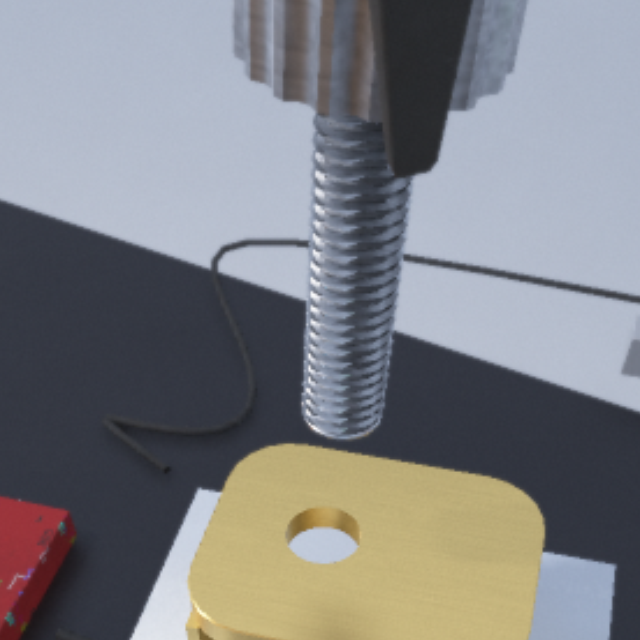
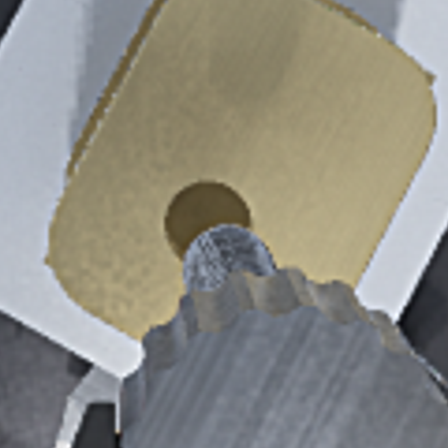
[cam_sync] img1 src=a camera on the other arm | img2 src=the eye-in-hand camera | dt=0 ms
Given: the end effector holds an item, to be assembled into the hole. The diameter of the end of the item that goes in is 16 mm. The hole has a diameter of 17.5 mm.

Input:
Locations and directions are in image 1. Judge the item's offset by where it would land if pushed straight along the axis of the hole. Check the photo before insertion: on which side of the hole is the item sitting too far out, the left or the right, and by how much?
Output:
The right, 3.4 mm
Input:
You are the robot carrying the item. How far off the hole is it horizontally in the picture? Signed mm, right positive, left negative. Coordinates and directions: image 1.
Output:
+3.4 mm
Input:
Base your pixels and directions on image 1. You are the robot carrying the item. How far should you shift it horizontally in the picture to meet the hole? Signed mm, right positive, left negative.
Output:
-3.4 mm
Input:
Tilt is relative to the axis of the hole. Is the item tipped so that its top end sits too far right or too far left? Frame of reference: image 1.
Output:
right
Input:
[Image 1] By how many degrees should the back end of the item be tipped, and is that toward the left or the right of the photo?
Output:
2°, toward the left.
